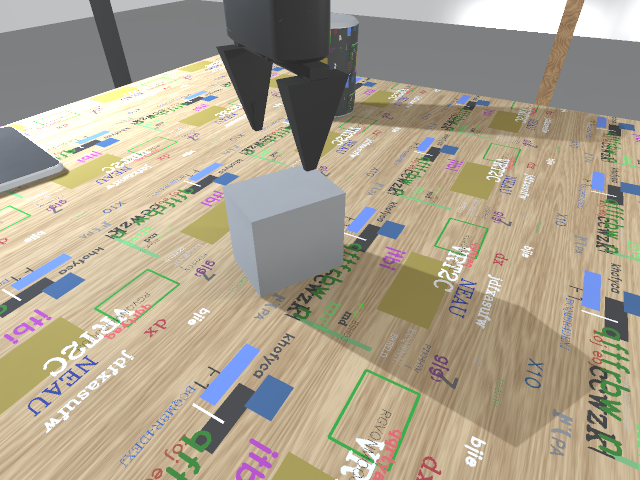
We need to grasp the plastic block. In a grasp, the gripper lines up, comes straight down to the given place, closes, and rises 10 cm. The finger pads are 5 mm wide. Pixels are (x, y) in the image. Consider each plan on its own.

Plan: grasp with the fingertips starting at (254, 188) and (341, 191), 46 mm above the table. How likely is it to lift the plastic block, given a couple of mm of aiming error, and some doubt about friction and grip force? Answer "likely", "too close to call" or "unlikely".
unlikely

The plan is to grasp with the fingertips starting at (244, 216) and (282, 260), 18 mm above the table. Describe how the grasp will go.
A finger hits the plastic block on the way in.

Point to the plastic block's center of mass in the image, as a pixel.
(285, 227)

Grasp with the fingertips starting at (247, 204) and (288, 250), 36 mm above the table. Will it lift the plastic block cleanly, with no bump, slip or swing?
Yes.

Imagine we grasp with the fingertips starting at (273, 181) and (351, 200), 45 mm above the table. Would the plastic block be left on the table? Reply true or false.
true

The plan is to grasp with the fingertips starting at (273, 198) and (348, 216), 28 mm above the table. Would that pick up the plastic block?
No

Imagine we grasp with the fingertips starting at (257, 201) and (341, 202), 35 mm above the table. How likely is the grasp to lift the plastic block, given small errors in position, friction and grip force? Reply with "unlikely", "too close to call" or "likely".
unlikely

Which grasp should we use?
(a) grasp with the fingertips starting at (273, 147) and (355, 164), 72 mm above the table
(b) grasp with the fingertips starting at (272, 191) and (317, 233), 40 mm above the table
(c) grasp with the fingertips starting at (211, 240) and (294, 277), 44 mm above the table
(b)

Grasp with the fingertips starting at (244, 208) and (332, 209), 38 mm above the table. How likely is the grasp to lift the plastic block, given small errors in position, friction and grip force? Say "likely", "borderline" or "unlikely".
unlikely
